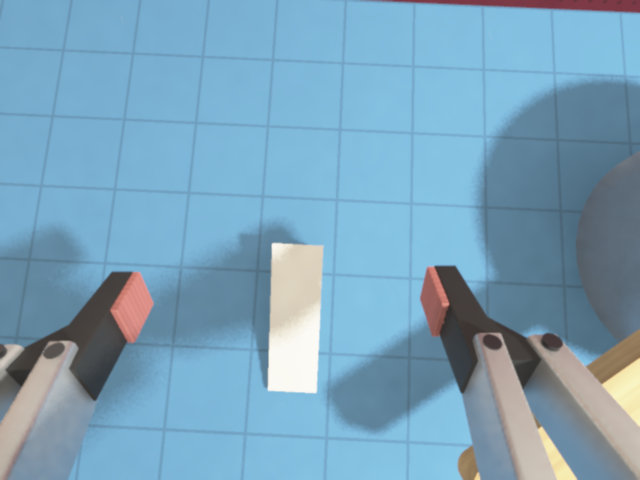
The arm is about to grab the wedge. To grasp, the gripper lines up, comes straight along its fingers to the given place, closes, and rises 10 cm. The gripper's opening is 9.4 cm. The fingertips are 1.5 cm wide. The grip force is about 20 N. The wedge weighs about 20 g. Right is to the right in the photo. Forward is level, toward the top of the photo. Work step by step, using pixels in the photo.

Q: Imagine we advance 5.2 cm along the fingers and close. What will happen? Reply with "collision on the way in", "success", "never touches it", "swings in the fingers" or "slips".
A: Open fingertips: (190, 207) and (394, 203)
Their height above the table: 2.9 cm
Way in: clear.
Between the pads: nothing. They close 0.8 cm to the side of it.
Answer: never touches it
